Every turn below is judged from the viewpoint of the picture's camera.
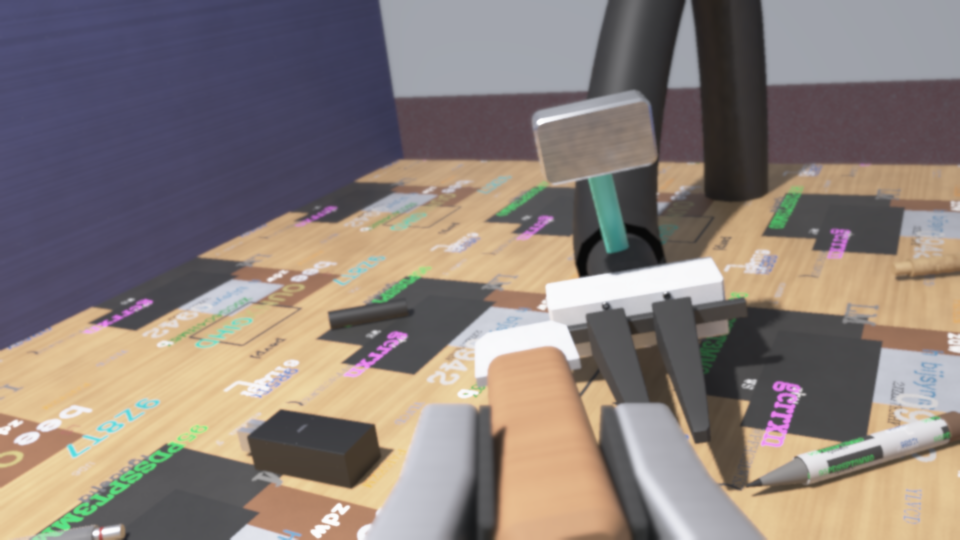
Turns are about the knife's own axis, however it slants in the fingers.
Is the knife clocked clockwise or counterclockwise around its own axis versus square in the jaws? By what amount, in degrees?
11.2 deg counterclockwise

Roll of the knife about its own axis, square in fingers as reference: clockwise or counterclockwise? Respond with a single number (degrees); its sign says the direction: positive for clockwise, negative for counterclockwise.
-11.2
